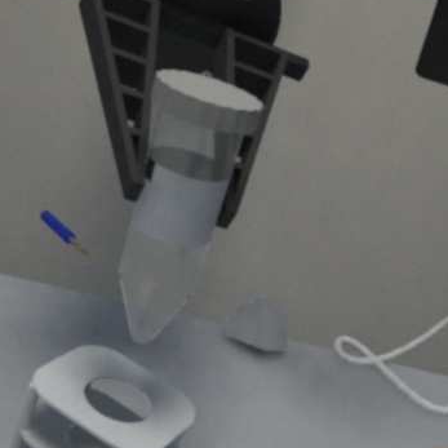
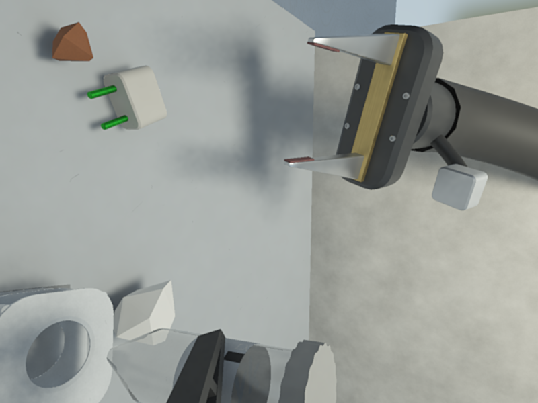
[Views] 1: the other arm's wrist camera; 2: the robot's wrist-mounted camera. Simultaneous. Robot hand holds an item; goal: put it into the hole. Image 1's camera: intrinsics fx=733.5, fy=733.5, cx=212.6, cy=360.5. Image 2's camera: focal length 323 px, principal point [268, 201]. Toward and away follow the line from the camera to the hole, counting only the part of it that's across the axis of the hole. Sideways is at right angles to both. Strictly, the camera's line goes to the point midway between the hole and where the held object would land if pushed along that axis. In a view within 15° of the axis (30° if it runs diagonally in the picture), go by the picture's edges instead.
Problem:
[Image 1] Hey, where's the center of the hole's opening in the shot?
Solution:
[119, 397]
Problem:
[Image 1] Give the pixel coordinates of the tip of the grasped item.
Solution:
[140, 338]
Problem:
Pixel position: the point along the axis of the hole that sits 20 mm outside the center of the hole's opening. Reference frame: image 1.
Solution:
[134, 358]
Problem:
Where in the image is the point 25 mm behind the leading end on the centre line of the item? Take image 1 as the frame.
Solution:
[156, 282]
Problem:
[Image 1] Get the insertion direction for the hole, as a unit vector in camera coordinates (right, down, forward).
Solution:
[-0.36, 0.79, 0.49]
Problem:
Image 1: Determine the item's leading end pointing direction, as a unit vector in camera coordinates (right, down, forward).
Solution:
[-0.28, 0.81, 0.52]
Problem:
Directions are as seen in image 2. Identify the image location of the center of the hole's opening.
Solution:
[61, 353]
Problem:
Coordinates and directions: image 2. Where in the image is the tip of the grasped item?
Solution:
[113, 354]
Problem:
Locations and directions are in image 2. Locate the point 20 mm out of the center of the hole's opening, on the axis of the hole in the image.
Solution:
[86, 357]
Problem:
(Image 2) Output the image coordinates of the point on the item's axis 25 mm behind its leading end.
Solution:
[155, 364]
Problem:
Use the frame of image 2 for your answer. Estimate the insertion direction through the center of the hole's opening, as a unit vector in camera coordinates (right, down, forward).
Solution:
[-0.87, 0.12, 0.48]
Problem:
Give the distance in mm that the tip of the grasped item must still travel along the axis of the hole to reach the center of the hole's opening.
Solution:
32 mm
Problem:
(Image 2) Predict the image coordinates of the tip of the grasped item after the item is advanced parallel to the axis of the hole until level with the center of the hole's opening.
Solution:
[71, 347]
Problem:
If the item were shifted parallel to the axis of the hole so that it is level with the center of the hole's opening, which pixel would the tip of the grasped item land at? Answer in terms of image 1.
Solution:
[115, 403]
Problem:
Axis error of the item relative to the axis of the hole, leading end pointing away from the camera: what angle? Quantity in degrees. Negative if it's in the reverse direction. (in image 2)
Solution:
-4.5
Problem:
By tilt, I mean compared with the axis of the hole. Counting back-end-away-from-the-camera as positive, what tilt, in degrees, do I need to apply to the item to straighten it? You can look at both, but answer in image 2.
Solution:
-4.5 degrees
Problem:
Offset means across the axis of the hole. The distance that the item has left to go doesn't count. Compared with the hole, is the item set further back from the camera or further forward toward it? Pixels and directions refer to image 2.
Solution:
Further back
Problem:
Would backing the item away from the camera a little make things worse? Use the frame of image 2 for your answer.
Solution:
Yes
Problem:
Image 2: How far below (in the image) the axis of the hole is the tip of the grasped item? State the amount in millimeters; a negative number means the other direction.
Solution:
-3
